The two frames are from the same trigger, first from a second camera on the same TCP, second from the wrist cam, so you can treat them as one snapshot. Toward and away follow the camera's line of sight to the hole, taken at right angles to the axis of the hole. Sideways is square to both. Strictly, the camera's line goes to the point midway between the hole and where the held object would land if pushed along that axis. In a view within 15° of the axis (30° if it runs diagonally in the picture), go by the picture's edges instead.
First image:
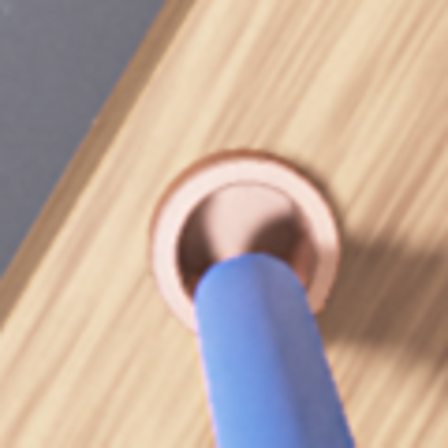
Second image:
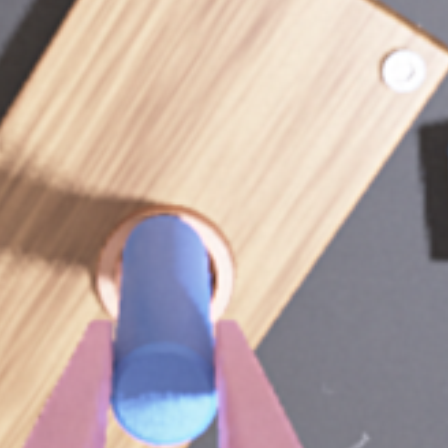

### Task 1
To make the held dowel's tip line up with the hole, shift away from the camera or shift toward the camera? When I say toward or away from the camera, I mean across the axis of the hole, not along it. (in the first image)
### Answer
toward
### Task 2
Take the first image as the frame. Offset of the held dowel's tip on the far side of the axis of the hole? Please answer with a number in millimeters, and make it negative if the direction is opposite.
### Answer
+4.2
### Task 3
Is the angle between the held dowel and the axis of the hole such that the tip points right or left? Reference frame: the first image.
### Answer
right
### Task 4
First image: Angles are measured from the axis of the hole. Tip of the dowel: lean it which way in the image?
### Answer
Left
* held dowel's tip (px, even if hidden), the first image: (250, 307)
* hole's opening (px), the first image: (246, 254)
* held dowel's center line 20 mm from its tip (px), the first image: (268, 378)
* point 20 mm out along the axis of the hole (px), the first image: (276, 318)
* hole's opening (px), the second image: (165, 278)
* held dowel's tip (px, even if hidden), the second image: (164, 254)
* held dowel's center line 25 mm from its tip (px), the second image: (164, 304)
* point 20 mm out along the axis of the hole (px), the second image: (155, 319)
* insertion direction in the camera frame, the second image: [0.07, -0.27, 0.96]
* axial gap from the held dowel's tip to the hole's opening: 3.2 mm
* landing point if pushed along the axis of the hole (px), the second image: (166, 248)
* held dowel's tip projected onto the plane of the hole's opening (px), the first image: (246, 297)
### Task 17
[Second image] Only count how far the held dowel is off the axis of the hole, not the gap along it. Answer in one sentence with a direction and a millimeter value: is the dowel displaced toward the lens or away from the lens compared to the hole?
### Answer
It is displaced 4.5 mm toward the lens.
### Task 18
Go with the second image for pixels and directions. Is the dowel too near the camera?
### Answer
Yes
